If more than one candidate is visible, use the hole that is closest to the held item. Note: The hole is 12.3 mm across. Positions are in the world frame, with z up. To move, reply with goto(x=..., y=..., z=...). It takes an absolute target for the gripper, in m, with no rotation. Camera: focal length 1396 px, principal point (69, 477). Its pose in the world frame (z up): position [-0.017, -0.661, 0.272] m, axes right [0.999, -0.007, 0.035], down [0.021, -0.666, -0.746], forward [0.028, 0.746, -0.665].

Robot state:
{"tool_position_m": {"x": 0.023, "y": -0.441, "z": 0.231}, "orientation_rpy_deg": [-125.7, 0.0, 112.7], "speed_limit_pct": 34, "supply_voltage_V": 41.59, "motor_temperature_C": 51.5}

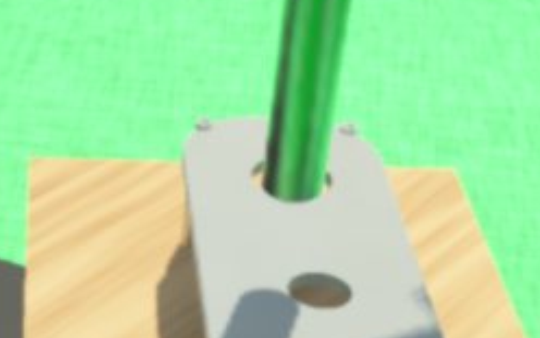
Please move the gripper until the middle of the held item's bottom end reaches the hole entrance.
goto(x=0.031, y=-0.445, z=0.212)
